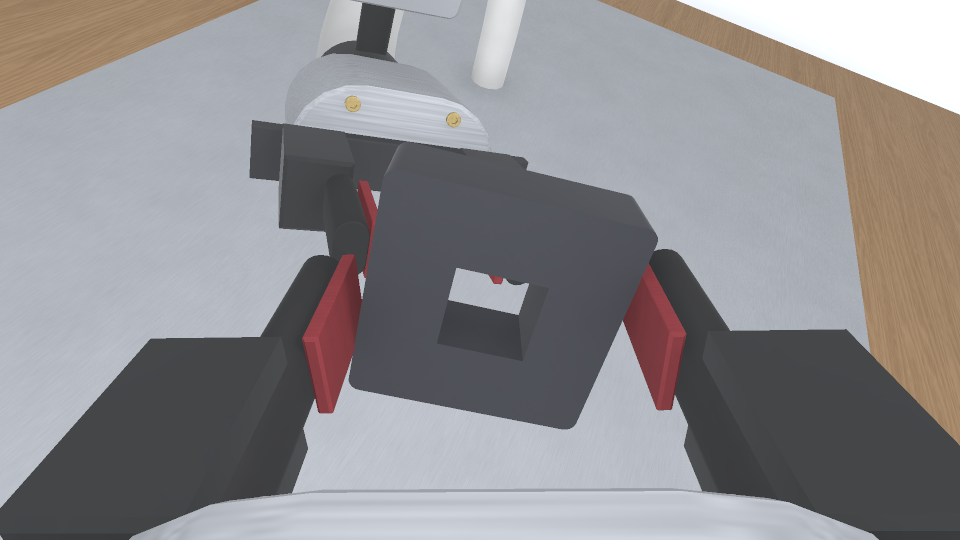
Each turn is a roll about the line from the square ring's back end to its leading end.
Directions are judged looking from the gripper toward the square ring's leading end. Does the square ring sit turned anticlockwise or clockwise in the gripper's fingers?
clockwise
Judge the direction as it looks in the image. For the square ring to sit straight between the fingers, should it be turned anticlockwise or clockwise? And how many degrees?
anticlockwise, 15°
